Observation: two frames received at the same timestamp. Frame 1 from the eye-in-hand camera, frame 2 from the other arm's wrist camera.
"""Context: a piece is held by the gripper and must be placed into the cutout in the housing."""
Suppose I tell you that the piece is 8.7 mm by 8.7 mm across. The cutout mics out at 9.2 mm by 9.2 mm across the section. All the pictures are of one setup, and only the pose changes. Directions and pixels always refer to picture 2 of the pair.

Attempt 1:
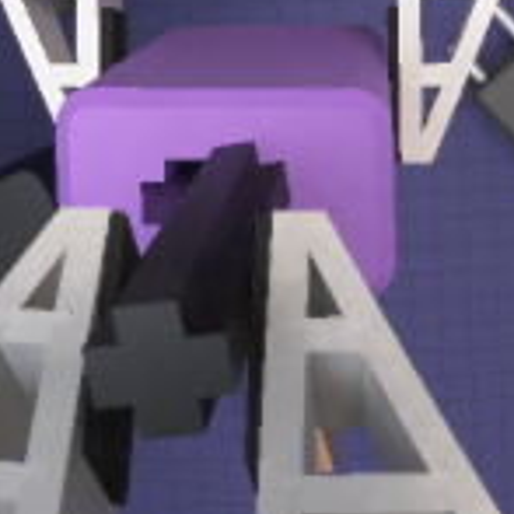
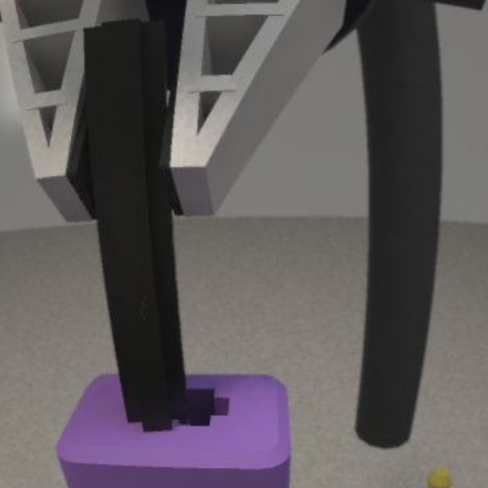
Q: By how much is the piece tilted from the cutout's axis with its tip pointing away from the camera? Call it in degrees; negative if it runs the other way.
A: 0

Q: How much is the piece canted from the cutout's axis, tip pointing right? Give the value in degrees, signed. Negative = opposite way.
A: 0

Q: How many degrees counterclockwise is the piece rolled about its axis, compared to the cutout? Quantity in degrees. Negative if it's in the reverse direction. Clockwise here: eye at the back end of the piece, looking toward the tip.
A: 9

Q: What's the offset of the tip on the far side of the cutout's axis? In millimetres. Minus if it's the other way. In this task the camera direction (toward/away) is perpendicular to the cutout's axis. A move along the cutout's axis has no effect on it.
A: -1

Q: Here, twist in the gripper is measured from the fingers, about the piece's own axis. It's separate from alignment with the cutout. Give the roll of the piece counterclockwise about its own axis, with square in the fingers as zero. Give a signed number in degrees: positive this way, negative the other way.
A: 9

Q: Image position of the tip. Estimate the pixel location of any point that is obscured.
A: (158, 412)

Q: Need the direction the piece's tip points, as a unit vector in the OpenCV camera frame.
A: [0.00, 0.87, 0.49]

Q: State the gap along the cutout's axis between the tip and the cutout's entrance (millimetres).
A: 0

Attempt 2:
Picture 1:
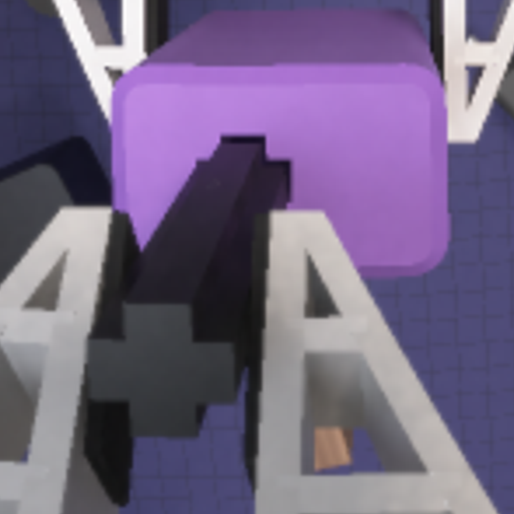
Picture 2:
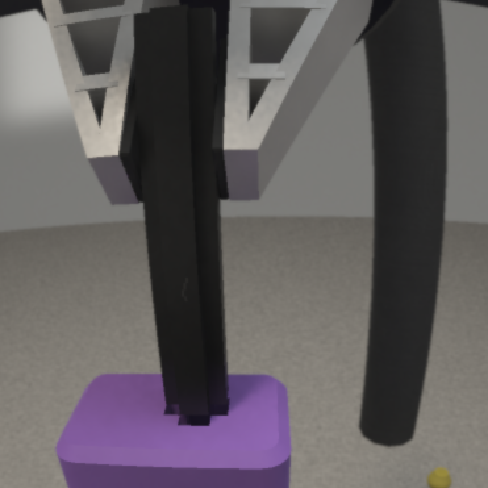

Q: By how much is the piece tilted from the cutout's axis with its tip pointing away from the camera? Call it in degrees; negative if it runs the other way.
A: 0

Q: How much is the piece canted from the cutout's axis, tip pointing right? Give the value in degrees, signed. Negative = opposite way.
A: 0

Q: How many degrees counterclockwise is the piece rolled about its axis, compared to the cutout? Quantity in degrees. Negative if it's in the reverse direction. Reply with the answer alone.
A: 0

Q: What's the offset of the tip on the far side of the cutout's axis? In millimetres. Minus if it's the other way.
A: 0

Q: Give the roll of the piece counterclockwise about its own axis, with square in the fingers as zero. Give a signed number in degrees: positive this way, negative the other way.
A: 0

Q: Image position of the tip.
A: (197, 396)

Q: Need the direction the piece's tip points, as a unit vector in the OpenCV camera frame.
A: [0.01, 0.87, 0.49]

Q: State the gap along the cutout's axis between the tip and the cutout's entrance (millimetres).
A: 2

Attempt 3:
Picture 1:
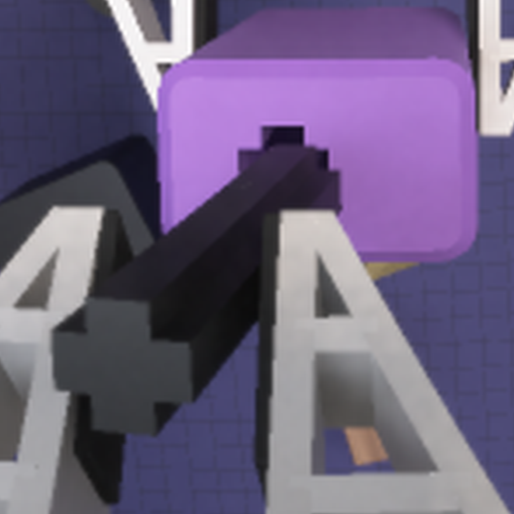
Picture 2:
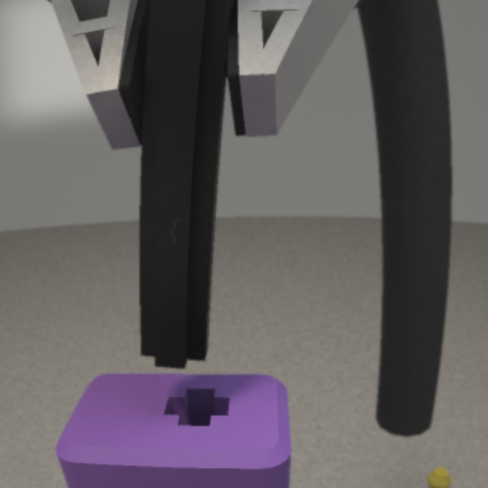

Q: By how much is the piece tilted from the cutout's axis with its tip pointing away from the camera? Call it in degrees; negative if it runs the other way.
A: 1

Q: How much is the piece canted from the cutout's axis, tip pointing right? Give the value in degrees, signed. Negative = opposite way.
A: -5

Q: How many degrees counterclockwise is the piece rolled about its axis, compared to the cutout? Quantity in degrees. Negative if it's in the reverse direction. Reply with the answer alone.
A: 0

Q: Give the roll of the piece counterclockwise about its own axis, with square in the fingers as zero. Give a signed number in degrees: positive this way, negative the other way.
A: 0

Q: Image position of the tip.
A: (175, 351)

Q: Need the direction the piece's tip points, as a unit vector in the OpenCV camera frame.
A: [-0.10, 0.87, 0.49]

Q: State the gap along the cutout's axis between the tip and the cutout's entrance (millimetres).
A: 9

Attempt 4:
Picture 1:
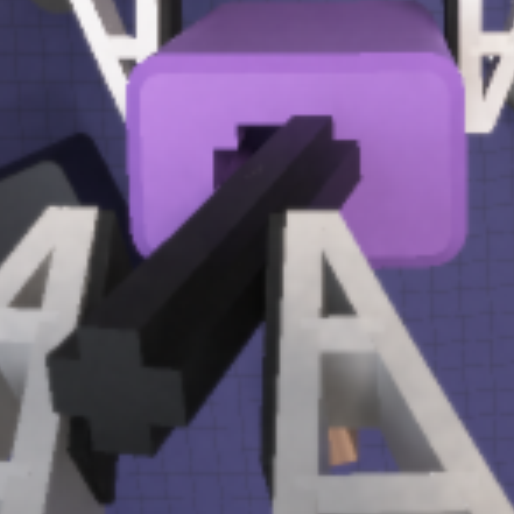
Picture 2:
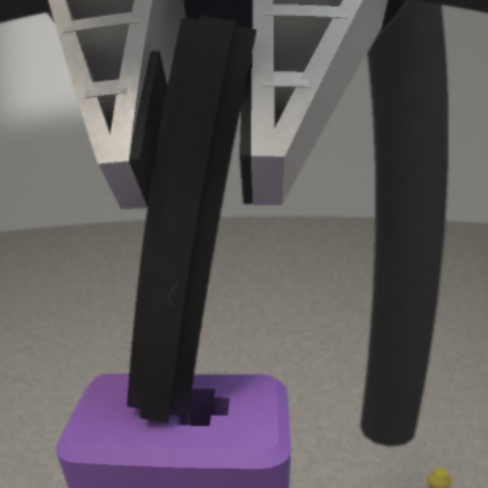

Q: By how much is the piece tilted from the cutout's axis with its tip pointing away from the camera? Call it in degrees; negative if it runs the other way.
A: -3

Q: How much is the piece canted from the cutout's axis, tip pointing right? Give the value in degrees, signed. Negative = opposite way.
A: -12

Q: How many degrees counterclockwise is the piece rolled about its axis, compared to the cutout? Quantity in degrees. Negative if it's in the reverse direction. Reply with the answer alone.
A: 1

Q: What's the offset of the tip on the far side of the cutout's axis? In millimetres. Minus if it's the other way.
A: 0

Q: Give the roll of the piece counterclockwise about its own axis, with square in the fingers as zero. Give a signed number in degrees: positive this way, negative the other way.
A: 2

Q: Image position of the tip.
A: (159, 404)

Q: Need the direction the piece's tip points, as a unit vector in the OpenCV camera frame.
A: [-0.19, 0.90, 0.40]

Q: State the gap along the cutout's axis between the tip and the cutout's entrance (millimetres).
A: 1
